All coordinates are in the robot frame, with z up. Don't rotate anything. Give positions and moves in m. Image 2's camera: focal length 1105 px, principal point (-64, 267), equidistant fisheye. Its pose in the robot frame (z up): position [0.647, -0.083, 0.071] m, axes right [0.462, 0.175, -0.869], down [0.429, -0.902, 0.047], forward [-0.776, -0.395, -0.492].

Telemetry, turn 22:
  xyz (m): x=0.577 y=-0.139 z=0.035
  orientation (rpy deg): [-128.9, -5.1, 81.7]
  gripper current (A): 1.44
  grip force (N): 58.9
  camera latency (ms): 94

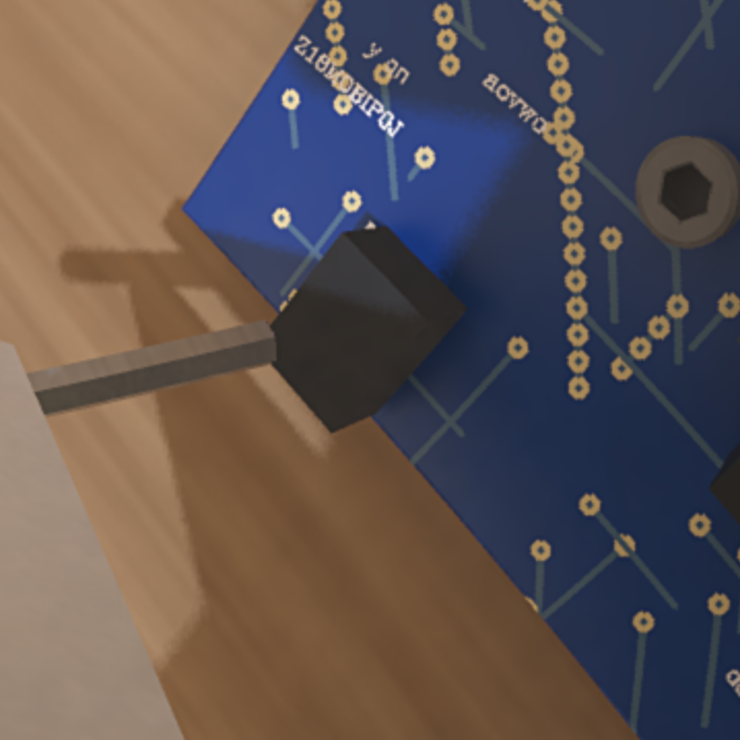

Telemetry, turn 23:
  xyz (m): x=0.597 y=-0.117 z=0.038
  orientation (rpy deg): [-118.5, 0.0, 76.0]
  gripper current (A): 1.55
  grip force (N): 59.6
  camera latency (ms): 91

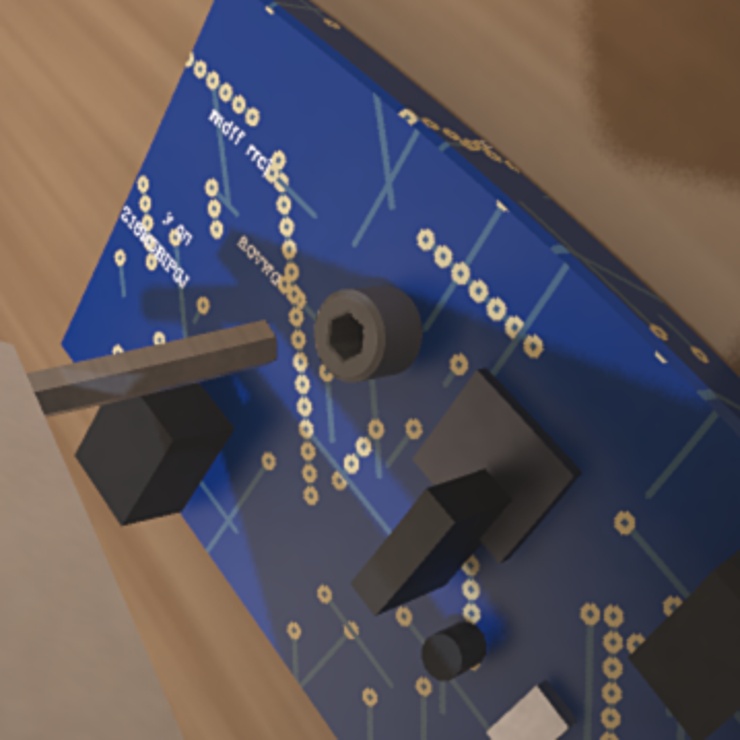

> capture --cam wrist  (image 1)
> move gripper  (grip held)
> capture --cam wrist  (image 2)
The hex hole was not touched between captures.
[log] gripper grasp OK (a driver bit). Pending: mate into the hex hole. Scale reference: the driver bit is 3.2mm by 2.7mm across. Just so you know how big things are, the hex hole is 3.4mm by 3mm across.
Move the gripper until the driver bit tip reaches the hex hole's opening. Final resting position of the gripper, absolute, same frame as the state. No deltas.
x=0.598 y=-0.117 z=0.032
